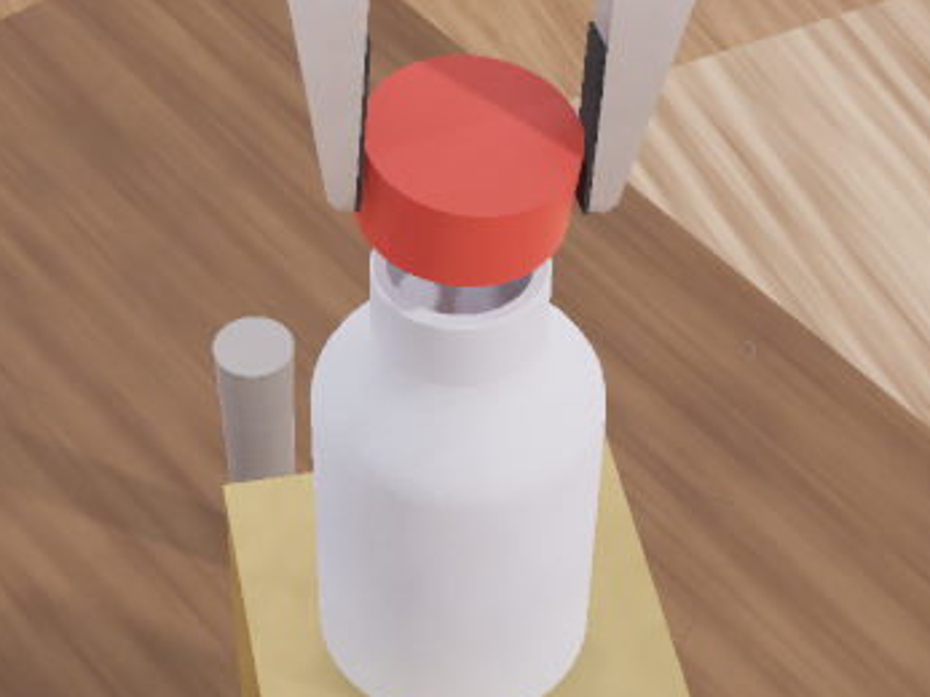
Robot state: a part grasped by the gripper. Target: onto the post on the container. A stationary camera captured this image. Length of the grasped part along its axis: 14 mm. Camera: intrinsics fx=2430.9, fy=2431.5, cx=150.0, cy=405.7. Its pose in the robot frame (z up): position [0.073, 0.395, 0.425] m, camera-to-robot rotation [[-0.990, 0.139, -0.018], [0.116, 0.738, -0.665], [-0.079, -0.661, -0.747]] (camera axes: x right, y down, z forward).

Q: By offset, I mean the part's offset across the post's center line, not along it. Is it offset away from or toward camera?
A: Away
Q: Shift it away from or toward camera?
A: Toward
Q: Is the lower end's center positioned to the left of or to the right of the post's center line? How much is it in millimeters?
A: 0.3 mm left
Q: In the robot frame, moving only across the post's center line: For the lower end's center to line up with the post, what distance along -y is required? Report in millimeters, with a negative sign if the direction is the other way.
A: -1.3
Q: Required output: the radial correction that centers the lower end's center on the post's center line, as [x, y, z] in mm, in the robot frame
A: [0.0, 1.3, 0.0]
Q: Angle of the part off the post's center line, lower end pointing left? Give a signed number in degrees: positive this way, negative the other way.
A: +6.1
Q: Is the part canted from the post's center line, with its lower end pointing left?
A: Yes
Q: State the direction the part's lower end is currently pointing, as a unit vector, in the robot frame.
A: [0.09, -0.08, -0.99]
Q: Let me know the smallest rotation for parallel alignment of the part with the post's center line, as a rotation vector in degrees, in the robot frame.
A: [5, 5, 0]
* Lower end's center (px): x=459, y=206
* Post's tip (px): x=460, y=261
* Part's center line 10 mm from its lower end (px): x=469, y=154
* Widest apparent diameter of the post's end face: 175 px
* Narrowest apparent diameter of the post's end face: 123 px
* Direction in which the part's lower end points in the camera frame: [-0.02, 0.61, 0.79]
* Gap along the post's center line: 9.1 mm
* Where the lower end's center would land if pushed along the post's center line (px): x=458, y=254
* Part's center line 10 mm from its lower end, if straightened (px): x=460, y=150
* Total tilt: 7.0 degrees
